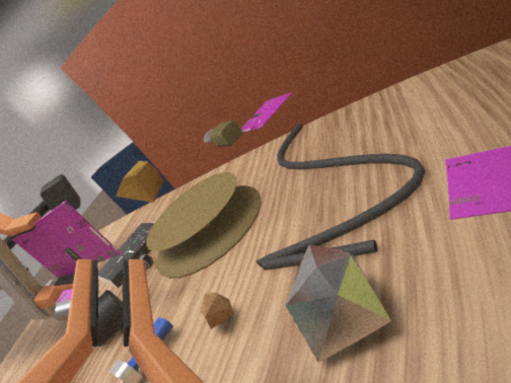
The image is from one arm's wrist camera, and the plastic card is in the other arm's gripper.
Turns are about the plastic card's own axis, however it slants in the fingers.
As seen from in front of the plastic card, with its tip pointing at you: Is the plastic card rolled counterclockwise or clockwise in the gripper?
counterclockwise
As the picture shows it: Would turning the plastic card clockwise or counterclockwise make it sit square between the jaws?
clockwise
